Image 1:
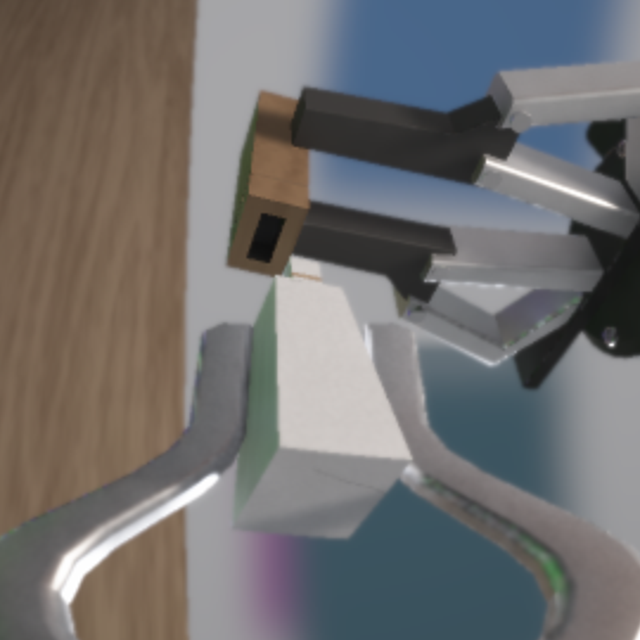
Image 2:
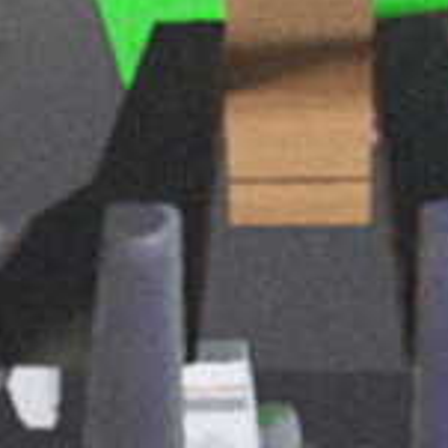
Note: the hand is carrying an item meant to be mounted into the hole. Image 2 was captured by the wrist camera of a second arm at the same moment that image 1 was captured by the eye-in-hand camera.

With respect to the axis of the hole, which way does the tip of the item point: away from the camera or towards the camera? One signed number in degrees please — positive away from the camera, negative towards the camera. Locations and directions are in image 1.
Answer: 0
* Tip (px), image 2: [205, 352]

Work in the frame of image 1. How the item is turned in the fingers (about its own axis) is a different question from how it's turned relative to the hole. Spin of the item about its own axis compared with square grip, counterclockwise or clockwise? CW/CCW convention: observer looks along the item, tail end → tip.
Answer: Clockwise
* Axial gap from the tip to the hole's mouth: 26.3 mm
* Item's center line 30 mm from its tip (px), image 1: [311, 449]

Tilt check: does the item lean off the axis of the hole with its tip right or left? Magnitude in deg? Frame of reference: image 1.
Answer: Left, 5°

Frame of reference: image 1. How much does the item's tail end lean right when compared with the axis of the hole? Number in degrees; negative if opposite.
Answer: 5
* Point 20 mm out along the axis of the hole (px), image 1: [260, 313]

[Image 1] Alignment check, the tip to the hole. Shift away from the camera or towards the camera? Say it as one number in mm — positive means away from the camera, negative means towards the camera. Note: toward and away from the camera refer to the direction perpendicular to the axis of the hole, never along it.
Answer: 13.0

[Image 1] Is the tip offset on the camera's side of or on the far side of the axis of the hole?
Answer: Camera's side

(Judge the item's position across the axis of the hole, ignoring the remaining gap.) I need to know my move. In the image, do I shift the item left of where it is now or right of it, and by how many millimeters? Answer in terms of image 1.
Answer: Left of it, 4.8 mm
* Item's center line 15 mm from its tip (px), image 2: [204, 439]
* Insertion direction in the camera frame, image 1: [0.00, -0.54, 0.84]
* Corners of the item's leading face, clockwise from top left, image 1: [290, 257], [317, 262], [293, 312], [267, 307]
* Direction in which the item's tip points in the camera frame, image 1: [-0.10, -0.53, 0.84]
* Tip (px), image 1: [291, 285]
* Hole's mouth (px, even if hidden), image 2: [299, 193]
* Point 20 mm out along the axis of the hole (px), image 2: [299, 307]
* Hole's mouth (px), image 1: [265, 238]
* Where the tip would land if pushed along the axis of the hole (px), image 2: [200, 202]
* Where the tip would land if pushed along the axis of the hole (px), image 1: [294, 185]
